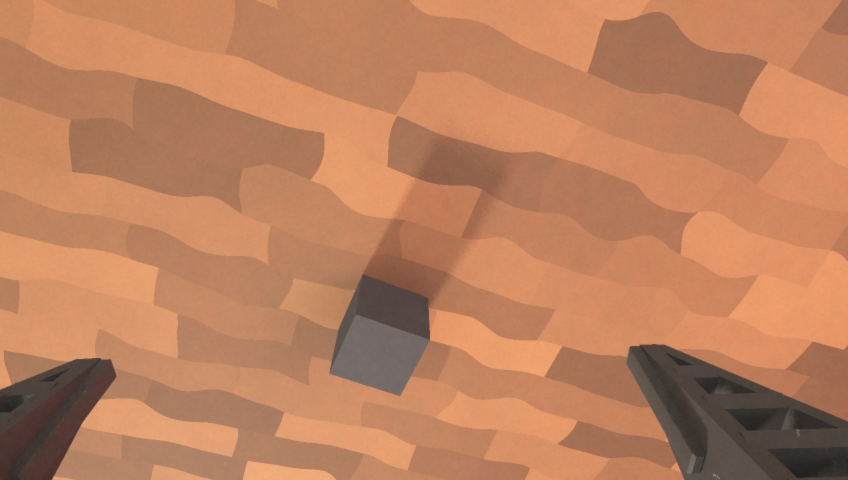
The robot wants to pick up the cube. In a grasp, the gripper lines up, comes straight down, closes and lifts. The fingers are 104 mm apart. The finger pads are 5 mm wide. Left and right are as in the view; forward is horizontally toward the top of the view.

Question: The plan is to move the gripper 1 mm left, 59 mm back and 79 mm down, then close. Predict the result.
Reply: It's held firmly, and lifts cleanly.
